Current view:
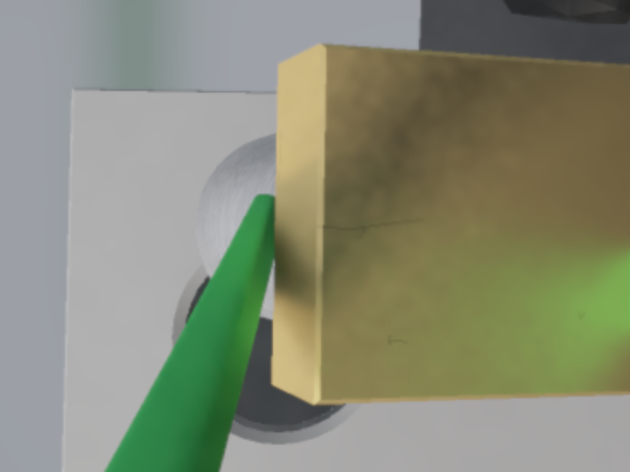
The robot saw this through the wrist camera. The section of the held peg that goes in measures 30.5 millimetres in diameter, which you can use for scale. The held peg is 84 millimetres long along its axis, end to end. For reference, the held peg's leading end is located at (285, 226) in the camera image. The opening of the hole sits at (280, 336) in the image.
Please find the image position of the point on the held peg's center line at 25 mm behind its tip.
(327, 226)
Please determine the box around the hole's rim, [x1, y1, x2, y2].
[184, 242, 374, 432]
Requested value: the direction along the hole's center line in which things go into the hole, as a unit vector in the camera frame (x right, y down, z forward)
[-0.09, 0.09, 0.99]
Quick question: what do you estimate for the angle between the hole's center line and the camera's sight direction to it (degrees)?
1
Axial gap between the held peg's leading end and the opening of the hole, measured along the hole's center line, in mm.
Unclear from nearly end-on: probably 0 to 24 mm. A look from the side would settle it.
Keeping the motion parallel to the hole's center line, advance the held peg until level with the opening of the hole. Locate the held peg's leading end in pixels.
(286, 233)
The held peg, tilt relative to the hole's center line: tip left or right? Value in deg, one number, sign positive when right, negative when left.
-15
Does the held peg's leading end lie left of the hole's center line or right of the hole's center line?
Right
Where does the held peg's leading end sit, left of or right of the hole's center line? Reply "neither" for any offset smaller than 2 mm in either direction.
neither
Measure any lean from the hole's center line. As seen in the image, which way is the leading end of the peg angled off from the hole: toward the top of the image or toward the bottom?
top
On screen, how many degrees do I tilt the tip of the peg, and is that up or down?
4°, down
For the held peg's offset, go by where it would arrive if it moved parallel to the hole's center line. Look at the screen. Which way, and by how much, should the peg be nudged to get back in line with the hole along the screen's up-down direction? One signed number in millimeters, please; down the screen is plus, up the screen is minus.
+18.2 mm
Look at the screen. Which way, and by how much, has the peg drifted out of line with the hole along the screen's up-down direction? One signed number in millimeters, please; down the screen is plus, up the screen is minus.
-18.2 mm
